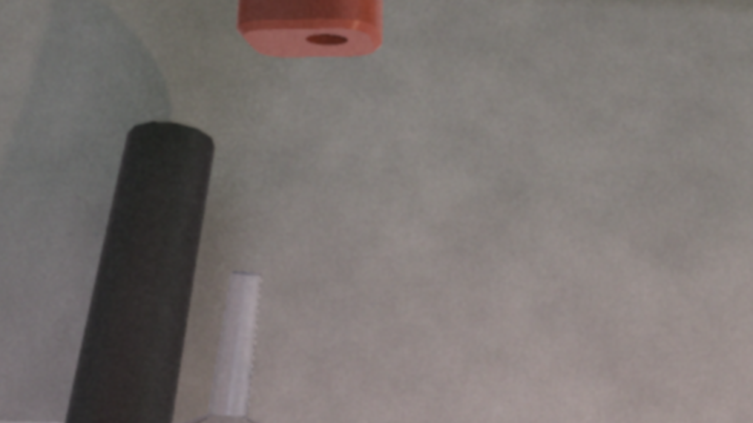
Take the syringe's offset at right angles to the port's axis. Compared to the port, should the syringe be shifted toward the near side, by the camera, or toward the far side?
Toward the far side, 1.8 mm.
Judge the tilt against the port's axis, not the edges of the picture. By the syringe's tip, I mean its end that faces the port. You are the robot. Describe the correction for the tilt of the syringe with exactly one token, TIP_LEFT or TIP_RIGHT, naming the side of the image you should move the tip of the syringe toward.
TIP_LEFT
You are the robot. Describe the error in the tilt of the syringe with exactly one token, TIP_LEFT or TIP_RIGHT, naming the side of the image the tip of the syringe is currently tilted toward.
TIP_RIGHT
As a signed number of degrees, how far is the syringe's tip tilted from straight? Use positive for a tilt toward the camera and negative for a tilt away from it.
-5.9°
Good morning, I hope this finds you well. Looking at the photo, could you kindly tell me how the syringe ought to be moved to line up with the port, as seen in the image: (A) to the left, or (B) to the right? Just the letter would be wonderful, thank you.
B
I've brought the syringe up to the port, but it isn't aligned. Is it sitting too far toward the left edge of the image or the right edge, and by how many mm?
The left edge, 9.8 mm
